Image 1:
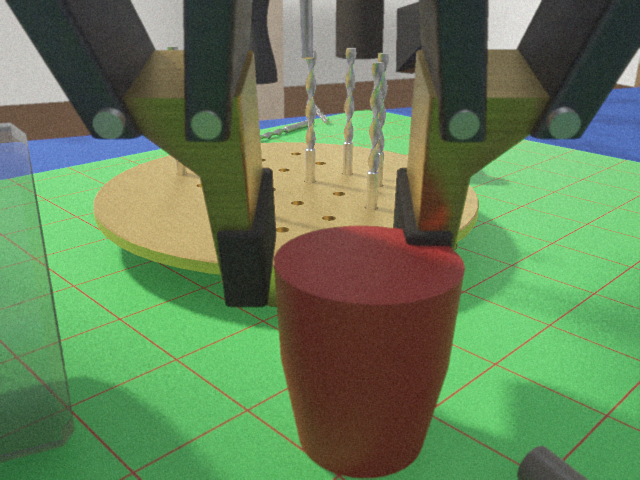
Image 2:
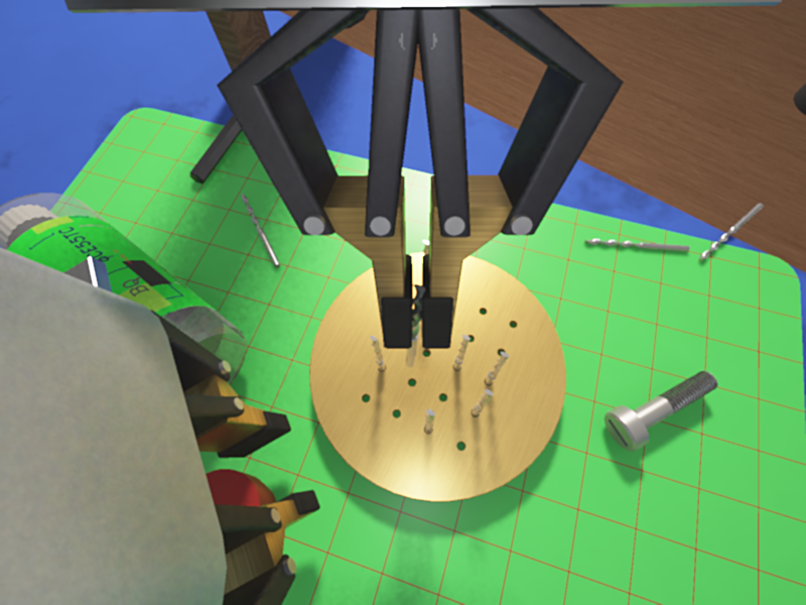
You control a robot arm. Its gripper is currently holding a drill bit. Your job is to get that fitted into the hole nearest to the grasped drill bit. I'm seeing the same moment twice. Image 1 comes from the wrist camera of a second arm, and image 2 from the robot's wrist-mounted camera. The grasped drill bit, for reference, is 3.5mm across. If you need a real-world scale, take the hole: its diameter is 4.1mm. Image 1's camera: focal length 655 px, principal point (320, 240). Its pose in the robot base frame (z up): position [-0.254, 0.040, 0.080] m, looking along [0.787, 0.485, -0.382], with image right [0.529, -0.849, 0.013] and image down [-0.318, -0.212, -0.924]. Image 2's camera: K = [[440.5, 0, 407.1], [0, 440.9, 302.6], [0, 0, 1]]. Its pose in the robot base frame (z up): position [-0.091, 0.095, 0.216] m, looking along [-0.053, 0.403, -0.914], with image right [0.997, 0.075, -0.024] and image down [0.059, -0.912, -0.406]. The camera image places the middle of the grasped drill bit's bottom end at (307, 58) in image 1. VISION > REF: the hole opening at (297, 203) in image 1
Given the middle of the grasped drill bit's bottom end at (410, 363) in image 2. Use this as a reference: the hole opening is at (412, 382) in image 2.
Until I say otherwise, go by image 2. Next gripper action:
Tilt the drill bit's rear end 4 degrees left and 4 degrees toward the bottom of the picture, pivoting on its bottom. Shift the drill bit 3.3 mm toward the top of the picture. Then slide it straight in.

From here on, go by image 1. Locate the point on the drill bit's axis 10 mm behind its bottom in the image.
(306, 20)

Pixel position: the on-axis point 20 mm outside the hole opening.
(297, 138)

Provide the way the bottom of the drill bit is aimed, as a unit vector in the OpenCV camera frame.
[0.03, 0.95, 0.30]

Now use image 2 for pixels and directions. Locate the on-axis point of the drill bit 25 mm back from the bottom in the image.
(413, 336)

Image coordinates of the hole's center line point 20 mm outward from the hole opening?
(411, 371)

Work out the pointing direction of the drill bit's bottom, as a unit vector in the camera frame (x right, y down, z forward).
[-0.04, 0.47, 0.88]

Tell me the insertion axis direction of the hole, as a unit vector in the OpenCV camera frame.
[0.02, 0.41, 0.91]

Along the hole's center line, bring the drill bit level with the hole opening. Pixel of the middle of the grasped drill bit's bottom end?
(411, 389)

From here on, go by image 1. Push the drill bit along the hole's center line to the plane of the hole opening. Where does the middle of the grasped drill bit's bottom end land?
(306, 204)
